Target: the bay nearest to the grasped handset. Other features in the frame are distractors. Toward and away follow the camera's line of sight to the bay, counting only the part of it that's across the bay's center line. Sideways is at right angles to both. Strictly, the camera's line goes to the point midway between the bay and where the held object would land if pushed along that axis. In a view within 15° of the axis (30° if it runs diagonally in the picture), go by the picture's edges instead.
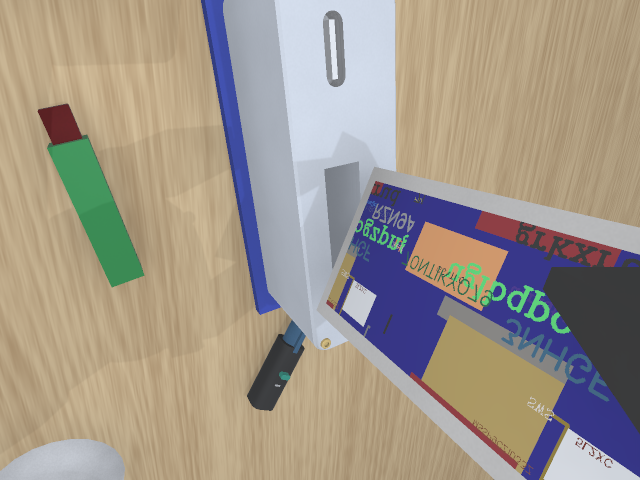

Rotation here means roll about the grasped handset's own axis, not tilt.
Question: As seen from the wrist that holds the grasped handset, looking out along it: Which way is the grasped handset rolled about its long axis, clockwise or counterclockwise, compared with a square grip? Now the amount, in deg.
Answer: 32° clockwise
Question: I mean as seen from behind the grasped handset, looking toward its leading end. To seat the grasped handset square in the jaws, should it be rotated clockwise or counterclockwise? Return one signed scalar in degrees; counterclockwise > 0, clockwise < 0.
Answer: 32
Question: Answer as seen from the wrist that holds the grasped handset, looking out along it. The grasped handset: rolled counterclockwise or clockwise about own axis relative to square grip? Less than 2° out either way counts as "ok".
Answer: Clockwise
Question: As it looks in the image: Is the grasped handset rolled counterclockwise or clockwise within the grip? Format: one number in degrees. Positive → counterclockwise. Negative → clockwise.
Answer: -32
